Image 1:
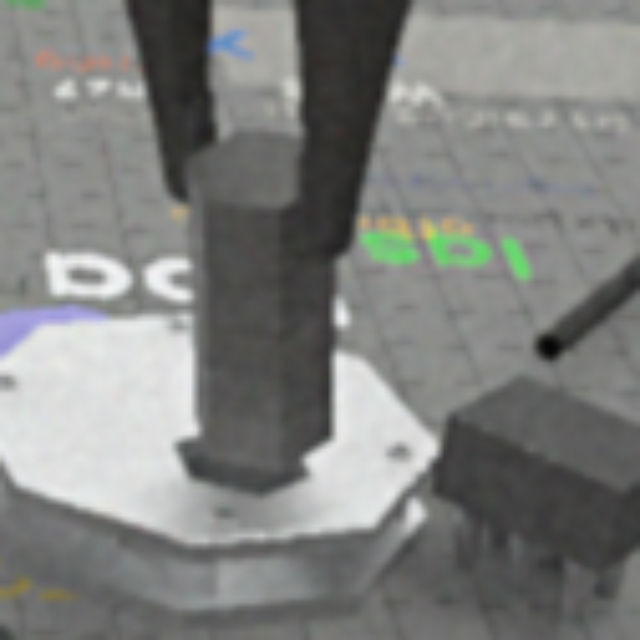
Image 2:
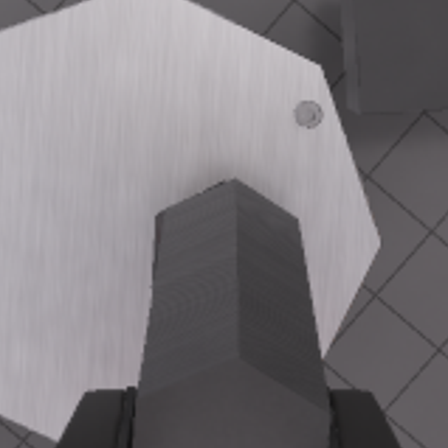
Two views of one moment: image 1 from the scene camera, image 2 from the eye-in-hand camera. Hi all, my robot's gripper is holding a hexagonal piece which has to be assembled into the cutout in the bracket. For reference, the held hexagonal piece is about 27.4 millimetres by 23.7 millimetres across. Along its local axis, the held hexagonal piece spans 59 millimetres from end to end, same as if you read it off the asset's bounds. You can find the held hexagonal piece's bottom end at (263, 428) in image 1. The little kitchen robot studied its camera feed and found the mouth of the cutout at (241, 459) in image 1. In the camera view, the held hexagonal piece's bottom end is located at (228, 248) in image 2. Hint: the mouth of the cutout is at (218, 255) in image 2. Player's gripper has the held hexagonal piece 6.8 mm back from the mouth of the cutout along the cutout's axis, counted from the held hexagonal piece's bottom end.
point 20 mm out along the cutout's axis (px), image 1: (257, 368)
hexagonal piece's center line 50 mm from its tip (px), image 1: (261, 209)
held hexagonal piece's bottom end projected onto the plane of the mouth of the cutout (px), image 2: (228, 240)
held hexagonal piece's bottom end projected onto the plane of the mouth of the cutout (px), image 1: (258, 459)
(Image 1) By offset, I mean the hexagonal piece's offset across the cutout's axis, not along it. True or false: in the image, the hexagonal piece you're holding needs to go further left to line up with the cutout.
True
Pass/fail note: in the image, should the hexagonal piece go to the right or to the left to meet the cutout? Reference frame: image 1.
To the left
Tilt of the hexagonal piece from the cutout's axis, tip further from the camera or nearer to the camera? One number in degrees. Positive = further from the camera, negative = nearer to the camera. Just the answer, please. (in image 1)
10
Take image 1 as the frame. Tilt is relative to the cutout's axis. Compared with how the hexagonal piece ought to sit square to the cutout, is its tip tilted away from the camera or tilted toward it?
Away from the camera
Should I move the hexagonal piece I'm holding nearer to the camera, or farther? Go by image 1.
I should move it nearer.
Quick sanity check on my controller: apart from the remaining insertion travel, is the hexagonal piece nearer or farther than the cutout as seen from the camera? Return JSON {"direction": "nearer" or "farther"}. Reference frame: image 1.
{"direction": "farther"}
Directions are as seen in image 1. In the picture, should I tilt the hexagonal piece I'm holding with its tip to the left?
Yes
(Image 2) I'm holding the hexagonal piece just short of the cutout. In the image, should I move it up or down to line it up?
down
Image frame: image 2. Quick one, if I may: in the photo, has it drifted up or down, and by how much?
Up, 2.7 mm
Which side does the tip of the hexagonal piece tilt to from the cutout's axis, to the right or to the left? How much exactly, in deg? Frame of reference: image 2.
right, 1 deg
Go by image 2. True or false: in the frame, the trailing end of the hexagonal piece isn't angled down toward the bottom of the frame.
False
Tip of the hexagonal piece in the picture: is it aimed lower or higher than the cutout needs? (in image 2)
higher
